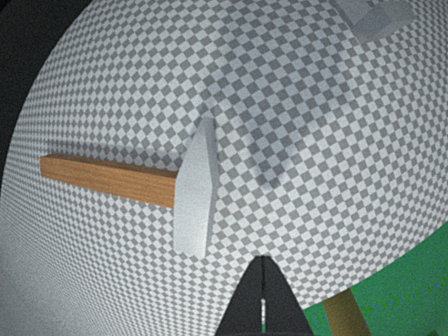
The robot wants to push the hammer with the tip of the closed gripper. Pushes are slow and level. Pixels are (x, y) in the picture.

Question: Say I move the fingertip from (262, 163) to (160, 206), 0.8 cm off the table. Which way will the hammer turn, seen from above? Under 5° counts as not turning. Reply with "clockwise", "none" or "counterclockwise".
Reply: none
